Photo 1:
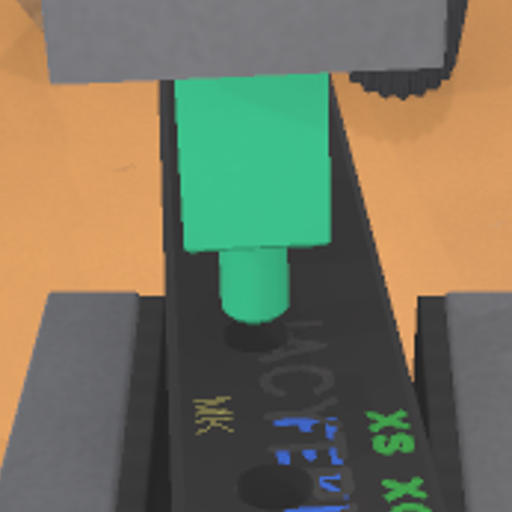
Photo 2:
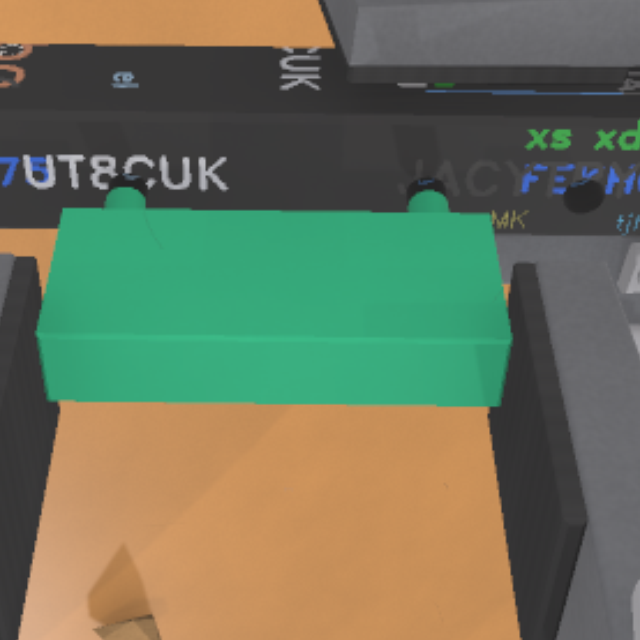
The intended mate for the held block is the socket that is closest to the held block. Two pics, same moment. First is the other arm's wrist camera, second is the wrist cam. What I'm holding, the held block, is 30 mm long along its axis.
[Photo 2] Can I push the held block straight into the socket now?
Yes. It's lined up and straight, so guide it straight in.
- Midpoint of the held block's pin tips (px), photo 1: (241, 202)
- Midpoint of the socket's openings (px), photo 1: (242, 223)
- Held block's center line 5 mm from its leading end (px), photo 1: (239, 144)
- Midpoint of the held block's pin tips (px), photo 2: (277, 202)
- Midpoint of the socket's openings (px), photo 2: (277, 192)
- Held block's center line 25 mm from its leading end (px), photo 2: (274, 341)
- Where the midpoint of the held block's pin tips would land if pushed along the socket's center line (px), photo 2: (277, 192)
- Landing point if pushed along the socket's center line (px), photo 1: (242, 223)
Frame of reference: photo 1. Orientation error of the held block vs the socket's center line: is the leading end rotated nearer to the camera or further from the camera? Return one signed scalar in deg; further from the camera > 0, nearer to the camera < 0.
0
